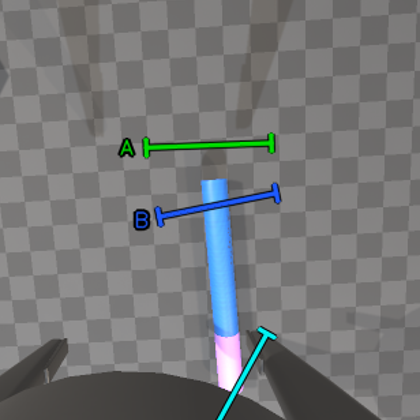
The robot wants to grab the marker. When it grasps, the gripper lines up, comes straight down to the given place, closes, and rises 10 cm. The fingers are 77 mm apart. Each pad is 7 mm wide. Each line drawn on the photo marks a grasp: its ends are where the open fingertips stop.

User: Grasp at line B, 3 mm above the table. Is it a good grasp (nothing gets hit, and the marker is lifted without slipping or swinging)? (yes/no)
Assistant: yes
